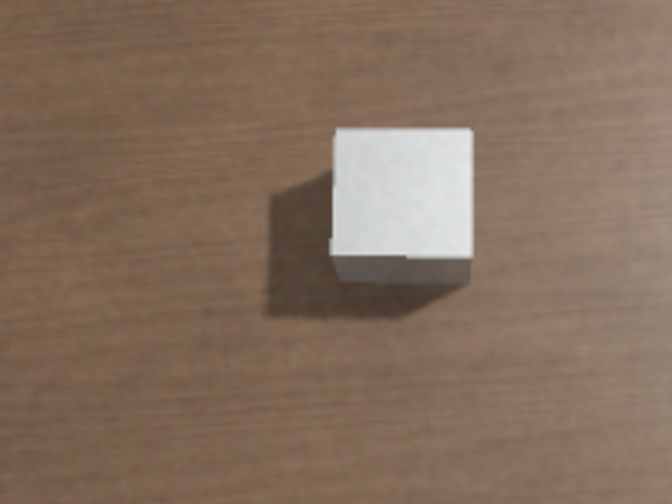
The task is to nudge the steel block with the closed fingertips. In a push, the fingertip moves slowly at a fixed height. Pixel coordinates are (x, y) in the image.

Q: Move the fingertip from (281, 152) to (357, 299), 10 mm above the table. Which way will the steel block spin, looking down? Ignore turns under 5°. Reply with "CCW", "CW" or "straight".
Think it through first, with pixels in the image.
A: In the image, it goes mostly down.
The center of mass is at (404, 208). Projected to the push's height, it's at (405, 215).
The push's line passes left of the center of mass.
Pushing down, left of the center of mass, turns it counterclockwise.
Answer: CCW
